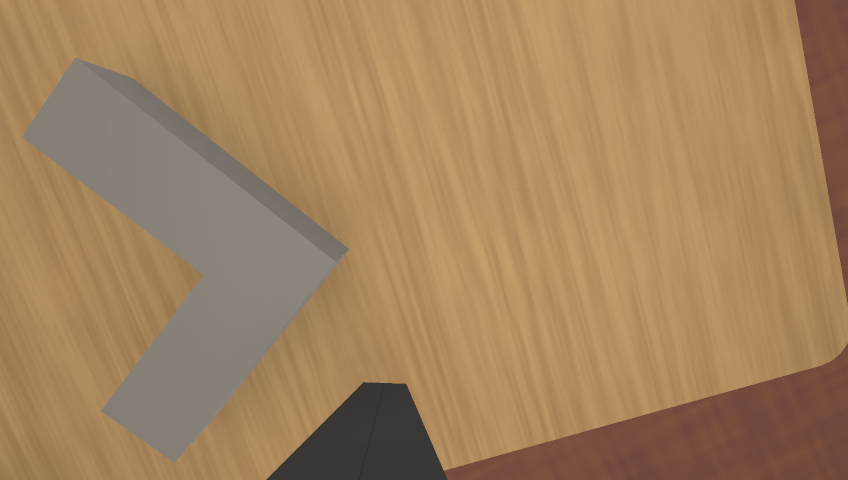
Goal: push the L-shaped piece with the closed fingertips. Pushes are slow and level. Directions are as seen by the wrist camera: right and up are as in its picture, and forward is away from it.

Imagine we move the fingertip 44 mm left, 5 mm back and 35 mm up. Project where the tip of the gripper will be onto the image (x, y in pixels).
(237, 279)

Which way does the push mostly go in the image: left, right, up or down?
left

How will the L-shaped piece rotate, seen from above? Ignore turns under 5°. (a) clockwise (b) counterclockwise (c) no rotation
c
